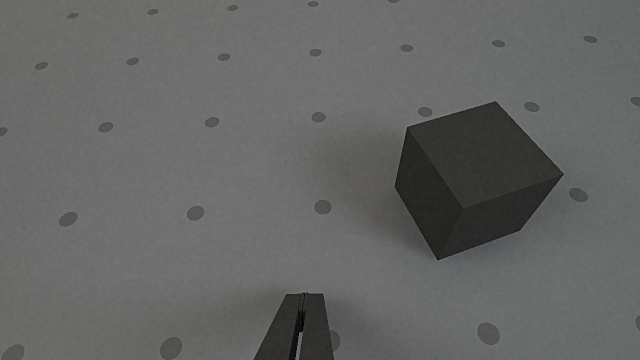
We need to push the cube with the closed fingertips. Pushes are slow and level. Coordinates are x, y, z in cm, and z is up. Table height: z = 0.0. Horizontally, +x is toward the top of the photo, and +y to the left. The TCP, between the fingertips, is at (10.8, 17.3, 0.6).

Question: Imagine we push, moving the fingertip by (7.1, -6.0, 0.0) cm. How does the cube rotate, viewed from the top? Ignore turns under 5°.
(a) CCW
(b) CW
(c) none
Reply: b

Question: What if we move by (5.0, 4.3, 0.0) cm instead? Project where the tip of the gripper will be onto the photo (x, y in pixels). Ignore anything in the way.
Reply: (214, 195)

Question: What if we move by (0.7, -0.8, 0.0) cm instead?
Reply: (326, 284)

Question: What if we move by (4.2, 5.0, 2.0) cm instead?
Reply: (182, 183)

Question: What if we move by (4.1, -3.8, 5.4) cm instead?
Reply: (414, 121)
